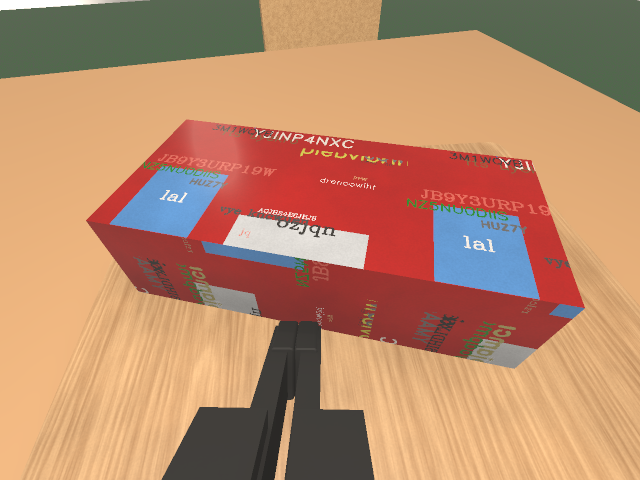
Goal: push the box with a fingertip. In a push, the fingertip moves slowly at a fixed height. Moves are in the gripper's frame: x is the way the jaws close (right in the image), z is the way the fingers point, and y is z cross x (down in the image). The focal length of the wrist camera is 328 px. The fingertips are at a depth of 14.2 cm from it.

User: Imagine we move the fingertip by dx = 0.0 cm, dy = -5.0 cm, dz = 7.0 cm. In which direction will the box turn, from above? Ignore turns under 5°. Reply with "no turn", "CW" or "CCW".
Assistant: CW

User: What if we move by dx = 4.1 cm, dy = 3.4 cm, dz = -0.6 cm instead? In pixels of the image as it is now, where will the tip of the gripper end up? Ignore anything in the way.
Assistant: (391, 423)
